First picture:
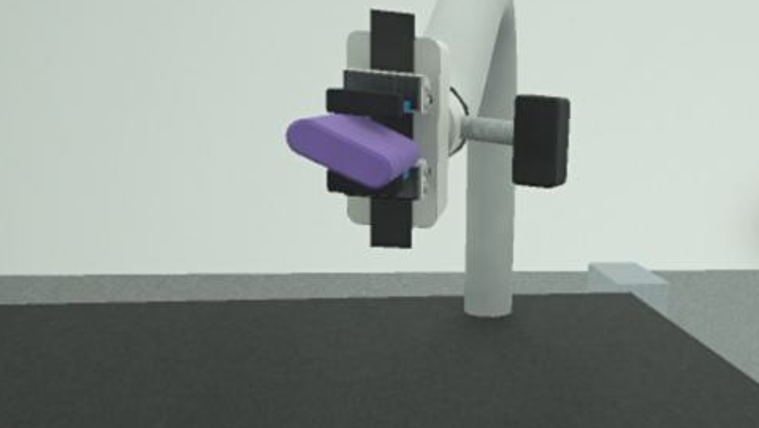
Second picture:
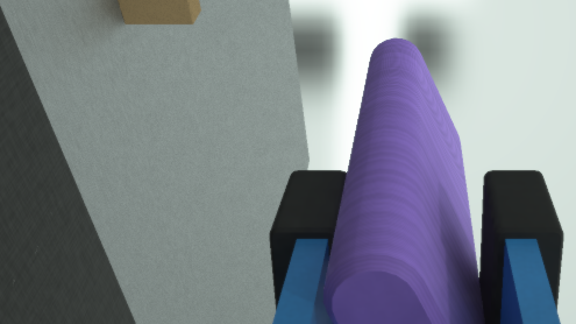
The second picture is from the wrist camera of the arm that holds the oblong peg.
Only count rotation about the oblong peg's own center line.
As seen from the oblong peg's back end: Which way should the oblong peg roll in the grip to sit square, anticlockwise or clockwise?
clockwise

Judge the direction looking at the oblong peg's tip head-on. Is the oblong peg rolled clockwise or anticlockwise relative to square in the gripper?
clockwise

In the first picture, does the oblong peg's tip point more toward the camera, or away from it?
toward

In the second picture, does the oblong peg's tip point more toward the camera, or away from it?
away

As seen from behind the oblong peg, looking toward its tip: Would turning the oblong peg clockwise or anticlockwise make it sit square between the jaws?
clockwise

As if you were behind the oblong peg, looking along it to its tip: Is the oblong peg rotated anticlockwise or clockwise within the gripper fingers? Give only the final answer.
anticlockwise
